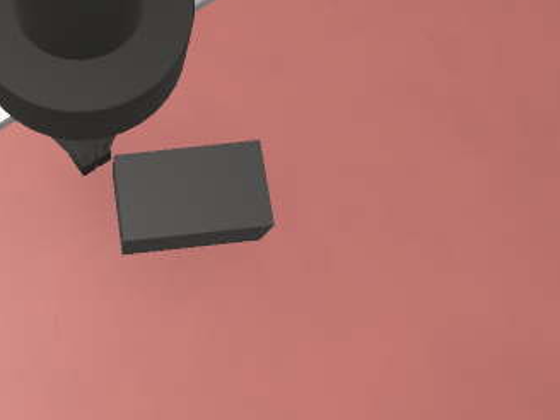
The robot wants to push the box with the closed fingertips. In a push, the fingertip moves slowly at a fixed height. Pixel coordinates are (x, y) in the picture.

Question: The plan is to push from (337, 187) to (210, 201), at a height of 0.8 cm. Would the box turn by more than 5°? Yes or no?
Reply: No
